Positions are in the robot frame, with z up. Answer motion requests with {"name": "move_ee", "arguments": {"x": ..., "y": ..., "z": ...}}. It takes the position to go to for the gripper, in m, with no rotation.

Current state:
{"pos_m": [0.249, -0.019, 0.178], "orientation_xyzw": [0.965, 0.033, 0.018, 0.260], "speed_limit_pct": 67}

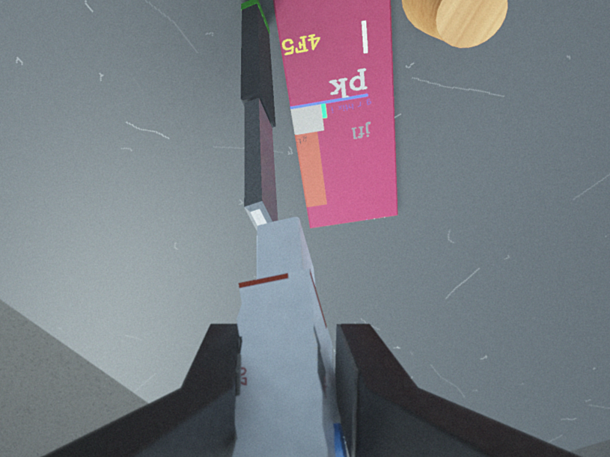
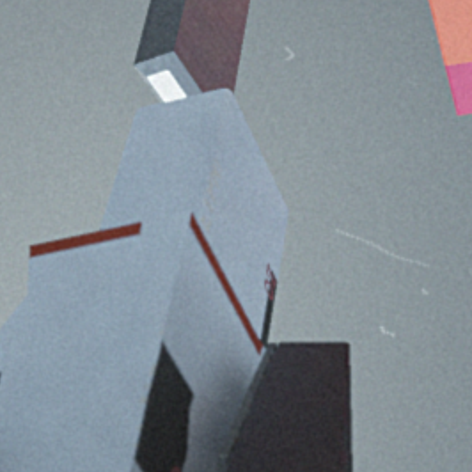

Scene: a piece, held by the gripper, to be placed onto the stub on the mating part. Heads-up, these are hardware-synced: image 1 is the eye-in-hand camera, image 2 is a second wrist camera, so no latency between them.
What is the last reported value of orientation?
[0.965, 0.033, 0.018, 0.260]

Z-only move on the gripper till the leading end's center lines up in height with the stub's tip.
{"name": "move_ee", "arguments": {"x": 0.249, "y": -0.019, "z": 0.166}}
